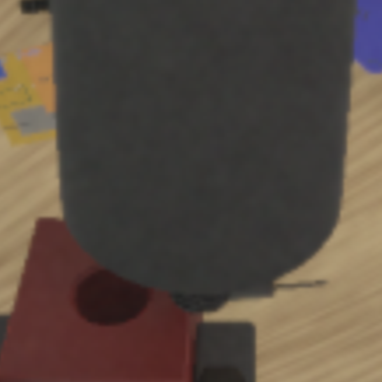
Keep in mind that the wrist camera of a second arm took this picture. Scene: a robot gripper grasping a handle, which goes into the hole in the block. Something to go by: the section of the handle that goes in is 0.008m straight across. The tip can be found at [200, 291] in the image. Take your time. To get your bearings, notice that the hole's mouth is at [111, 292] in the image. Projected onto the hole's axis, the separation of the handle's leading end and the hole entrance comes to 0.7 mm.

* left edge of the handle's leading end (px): [169, 293]
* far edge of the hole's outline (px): [109, 265]
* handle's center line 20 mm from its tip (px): [201, 167]
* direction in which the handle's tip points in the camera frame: [-0.04, 0.84, 0.55]
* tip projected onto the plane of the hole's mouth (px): [200, 294]
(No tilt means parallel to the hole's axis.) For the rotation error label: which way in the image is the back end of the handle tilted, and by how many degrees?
Right, 2°
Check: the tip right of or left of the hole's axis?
right
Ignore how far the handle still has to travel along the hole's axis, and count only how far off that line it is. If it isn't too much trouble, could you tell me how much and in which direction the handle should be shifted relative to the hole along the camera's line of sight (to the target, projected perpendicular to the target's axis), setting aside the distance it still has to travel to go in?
2 mm away from the camera
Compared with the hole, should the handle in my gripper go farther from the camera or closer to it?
It should go farther from the camera.
